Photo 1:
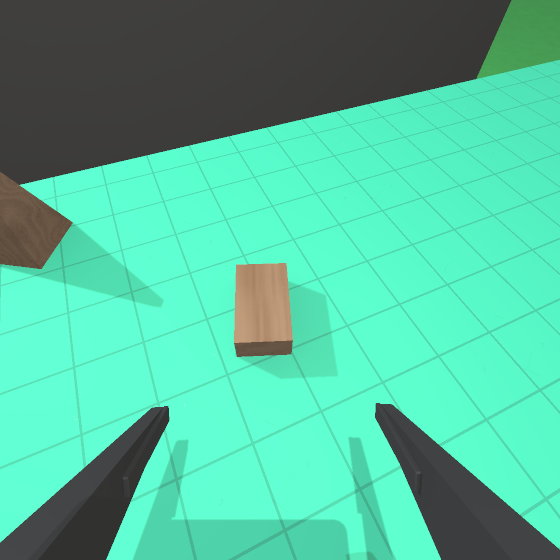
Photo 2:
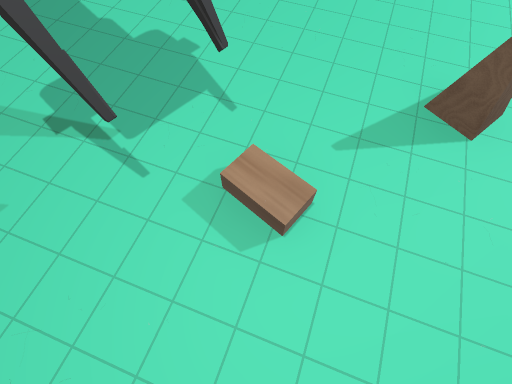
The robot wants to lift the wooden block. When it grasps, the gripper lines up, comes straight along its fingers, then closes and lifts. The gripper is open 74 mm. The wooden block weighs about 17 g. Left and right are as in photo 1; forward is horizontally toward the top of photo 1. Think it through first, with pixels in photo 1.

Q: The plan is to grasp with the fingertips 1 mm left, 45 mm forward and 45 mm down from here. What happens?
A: Open fingertips: [203, 349] and [341, 348]
Their height above the table: 9 mm
Way in: clear.
The fingers overlap it by 3 mm from their tips.
They meet a corner or a slope.
That's too steep for friction to hold.
Answer: It slips out as the fingers close.
